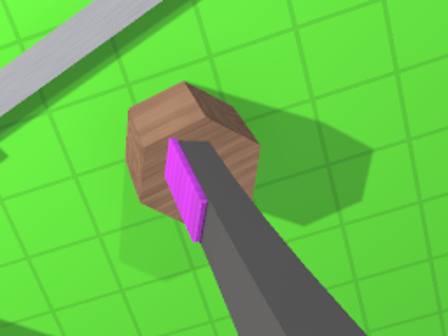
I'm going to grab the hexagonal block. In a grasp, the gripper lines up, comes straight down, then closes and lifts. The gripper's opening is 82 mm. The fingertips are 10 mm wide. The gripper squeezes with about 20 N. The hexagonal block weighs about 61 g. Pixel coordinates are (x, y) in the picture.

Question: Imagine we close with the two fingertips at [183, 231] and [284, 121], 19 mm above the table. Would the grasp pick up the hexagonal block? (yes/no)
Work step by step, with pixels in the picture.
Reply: Way in: clear.
The fingers overlap it by 18 mm from their tips.
They meet a corner or a slope.
That's too steep for friction to hold.
Answer: no
